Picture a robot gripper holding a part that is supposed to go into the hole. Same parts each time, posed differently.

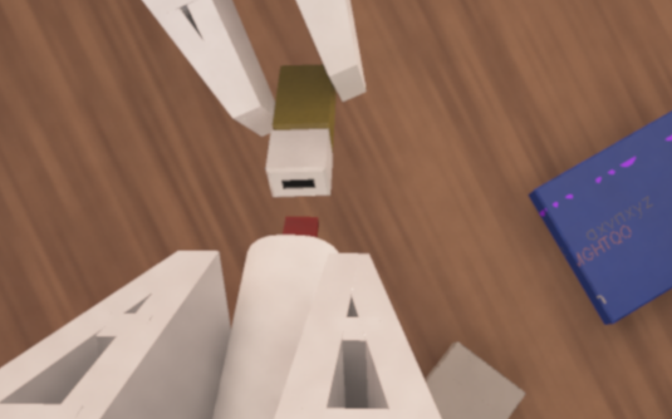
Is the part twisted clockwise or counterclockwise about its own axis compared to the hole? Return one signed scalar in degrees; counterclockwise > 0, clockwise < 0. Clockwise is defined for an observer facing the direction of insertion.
-2
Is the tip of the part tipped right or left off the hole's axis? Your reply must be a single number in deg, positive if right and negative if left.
3
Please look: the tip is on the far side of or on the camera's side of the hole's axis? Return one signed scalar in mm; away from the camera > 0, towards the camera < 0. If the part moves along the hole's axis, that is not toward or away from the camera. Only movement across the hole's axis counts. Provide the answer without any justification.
-4
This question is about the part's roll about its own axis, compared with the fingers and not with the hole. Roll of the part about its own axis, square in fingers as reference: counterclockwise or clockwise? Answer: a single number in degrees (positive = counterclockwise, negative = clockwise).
0
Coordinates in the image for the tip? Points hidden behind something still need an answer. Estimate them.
(302, 219)

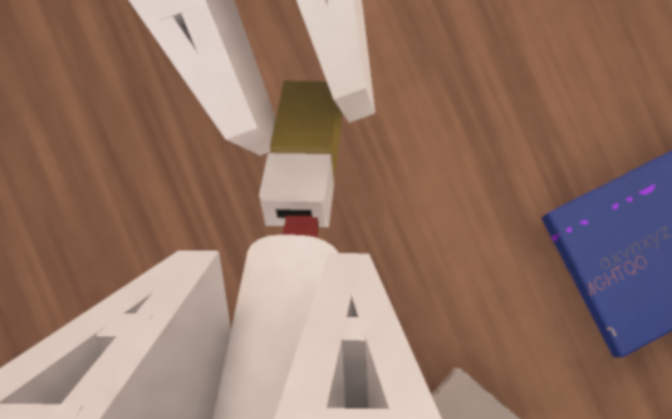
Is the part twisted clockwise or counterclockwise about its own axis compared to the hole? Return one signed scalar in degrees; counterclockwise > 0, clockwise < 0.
0
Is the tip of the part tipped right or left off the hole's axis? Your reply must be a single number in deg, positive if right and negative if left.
0
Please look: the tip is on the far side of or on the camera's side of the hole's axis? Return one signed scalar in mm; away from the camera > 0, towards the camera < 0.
-1
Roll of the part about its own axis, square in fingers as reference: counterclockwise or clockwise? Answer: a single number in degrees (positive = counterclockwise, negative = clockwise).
0
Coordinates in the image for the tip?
(302, 219)

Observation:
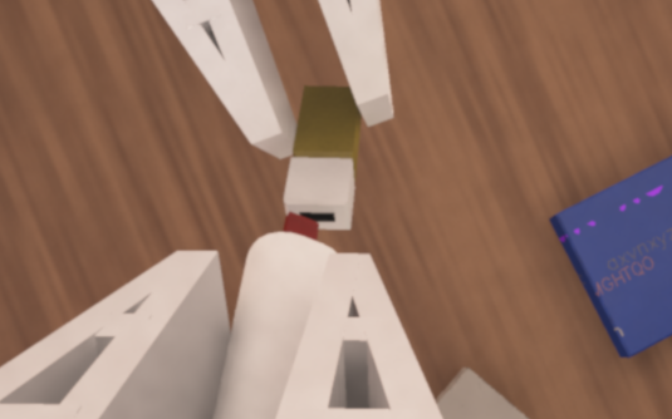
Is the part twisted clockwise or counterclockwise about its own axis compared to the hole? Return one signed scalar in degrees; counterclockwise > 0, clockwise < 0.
-30
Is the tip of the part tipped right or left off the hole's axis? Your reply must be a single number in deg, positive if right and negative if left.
0
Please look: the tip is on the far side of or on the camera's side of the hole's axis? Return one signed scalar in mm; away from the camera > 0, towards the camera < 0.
-1
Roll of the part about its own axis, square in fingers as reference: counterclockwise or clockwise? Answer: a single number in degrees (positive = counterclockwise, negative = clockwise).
-30
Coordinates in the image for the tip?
(302, 219)

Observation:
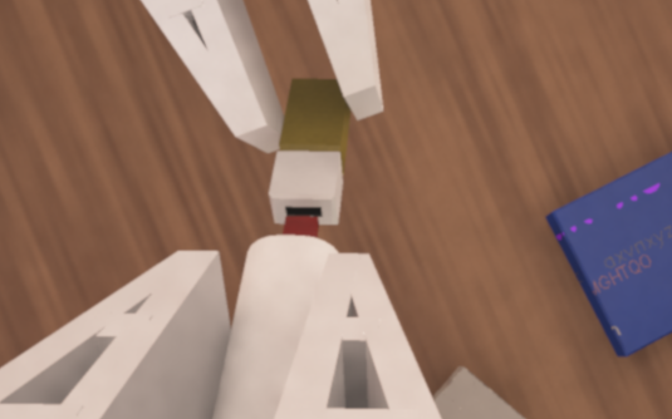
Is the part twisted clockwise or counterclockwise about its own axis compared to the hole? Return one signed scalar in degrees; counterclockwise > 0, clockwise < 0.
0
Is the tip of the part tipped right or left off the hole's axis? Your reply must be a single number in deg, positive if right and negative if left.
0
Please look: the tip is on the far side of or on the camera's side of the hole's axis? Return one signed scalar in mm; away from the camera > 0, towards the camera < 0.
0
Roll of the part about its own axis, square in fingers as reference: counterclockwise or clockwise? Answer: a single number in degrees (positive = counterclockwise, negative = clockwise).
0
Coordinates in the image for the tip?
(302, 219)
